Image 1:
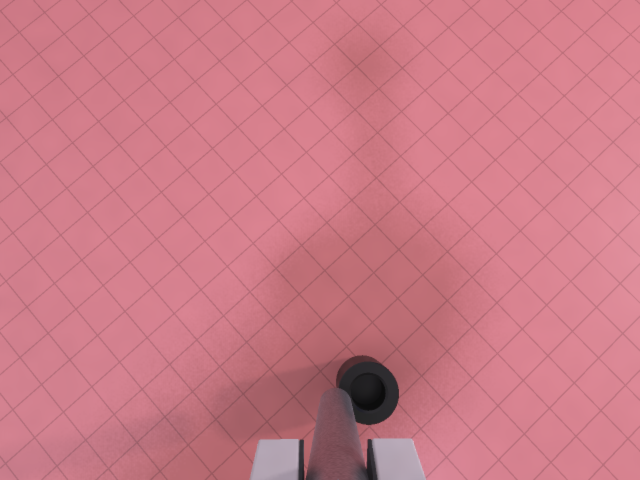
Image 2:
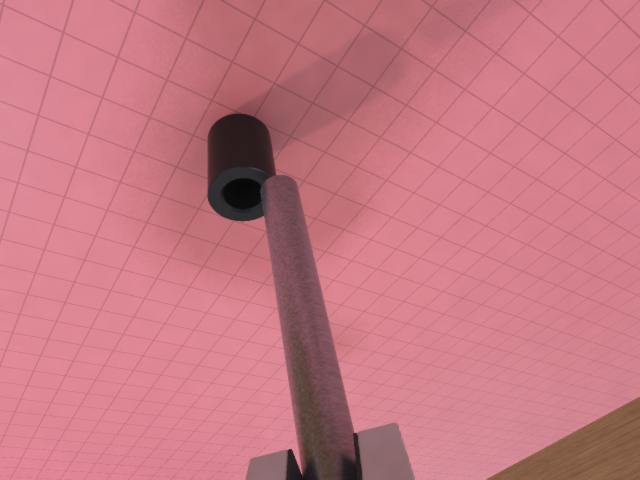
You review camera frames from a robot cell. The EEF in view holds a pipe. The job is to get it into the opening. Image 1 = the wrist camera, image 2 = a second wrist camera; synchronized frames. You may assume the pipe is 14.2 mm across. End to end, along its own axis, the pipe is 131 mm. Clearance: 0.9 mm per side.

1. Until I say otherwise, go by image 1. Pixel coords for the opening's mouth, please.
[368, 393]
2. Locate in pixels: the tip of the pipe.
[335, 404]
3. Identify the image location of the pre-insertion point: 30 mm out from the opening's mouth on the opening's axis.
[375, 404]
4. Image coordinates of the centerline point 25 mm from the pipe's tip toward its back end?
[335, 414]
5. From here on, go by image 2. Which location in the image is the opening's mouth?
[243, 196]
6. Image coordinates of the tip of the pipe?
[279, 189]
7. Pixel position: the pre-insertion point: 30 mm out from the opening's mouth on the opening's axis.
[247, 250]
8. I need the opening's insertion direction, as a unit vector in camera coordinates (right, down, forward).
[-0.16, -0.70, 0.69]
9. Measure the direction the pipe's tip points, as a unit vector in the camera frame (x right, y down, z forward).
[-0.18, -0.71, 0.69]
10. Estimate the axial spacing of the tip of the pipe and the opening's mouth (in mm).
7
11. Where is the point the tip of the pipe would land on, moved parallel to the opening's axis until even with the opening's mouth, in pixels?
[277, 177]
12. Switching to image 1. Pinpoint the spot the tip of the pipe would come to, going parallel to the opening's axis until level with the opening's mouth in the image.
[335, 401]
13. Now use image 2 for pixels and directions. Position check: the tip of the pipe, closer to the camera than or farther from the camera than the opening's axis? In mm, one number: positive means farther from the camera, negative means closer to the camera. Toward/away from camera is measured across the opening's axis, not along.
-7
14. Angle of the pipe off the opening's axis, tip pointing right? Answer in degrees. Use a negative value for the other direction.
-1
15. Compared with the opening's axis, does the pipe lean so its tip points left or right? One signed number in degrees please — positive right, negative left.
-1
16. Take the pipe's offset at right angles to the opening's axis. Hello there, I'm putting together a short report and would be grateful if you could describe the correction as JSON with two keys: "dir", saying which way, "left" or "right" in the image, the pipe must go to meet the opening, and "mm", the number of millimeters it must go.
{"dir": "left", "mm": 14}
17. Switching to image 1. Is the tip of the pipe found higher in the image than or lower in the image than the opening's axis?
lower
